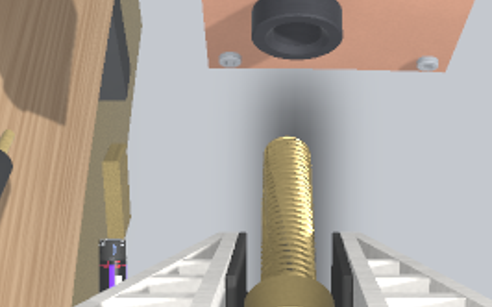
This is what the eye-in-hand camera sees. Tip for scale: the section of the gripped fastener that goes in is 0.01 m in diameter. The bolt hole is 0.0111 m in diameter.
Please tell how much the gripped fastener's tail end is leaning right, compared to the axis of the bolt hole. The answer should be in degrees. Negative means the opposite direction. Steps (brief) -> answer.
Tip at (286, 154)
30 mm back along its center line: (288, 252)
If it were straight, that would be at (287, 295)
The difference has a component of 1.6 px right
At about 5.28 px/mm, that's 1.6 / 5.28 = 0.3 mm
Its tail end leans asin(0.3 / 30) = 1° that way, so its tip points left
Answer: +1
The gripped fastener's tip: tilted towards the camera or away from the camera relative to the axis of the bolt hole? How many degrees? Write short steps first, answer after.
If it were straight, the gripped fastener would be seen about 67° from end-on
It's seen about 36° from end-on
Its tail end leans 67 - 36 = 31° towards the camera, so its tip points away from the camera
Answer: 31 degrees away
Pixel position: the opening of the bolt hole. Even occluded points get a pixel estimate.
(297, 38)
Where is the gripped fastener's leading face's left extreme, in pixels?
(263, 154)
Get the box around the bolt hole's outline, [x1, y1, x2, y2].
[271, 25, 322, 51]
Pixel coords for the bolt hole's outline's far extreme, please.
(297, 51)
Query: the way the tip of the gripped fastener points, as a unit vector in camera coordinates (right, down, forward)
[-0.01, -0.69, 0.72]
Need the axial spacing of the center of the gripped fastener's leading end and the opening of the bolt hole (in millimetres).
26.4
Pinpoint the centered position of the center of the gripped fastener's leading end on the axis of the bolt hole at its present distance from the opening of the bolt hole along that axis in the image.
(298, 149)
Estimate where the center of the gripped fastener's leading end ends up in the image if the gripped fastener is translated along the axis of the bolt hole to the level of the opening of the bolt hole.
(286, 44)
